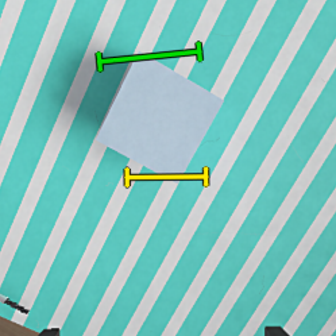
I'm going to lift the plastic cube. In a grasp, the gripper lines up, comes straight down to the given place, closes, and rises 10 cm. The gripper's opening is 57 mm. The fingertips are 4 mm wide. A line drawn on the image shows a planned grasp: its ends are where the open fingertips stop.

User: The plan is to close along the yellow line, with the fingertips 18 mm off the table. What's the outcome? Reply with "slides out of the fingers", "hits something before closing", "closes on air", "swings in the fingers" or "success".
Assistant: slides out of the fingers
